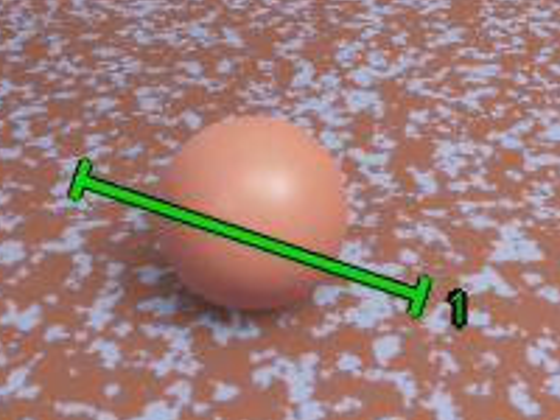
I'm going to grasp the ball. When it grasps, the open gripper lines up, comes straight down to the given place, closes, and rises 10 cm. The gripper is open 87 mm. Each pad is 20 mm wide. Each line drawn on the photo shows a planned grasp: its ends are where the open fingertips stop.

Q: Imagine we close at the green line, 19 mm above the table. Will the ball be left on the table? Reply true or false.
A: false
